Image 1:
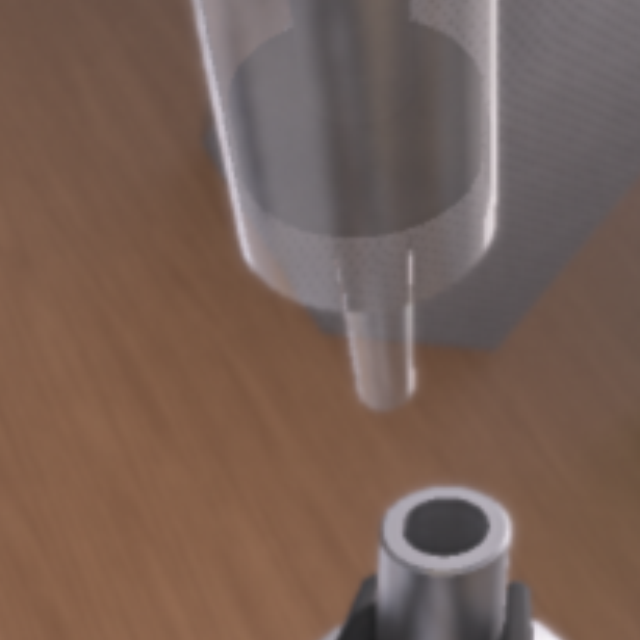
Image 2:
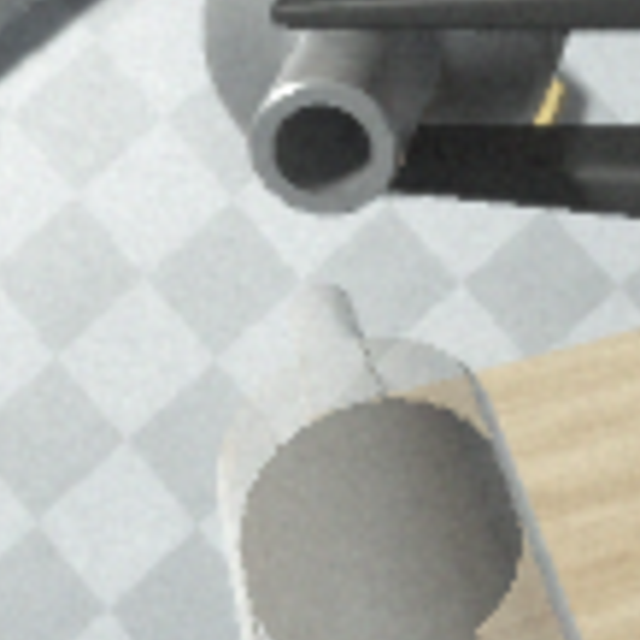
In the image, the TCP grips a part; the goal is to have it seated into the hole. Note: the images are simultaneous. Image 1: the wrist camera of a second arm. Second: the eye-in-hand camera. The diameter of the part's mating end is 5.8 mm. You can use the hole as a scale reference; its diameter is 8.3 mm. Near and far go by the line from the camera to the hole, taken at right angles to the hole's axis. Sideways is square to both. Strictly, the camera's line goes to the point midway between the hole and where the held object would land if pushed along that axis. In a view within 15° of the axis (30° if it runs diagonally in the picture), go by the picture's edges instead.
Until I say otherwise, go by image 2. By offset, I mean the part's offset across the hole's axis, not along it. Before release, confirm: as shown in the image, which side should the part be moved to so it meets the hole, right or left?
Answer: Left
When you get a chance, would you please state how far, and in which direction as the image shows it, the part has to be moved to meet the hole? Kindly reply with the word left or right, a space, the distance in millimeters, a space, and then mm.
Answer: left 5.3 mm
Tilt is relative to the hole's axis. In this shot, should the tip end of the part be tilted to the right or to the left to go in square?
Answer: It should be tilted to the right.
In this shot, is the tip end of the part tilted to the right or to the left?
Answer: It's tilted to the left.
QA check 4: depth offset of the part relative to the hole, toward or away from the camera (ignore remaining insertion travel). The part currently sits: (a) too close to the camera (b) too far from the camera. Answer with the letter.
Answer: b
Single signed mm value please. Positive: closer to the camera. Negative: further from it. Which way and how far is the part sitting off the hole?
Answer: -3.4
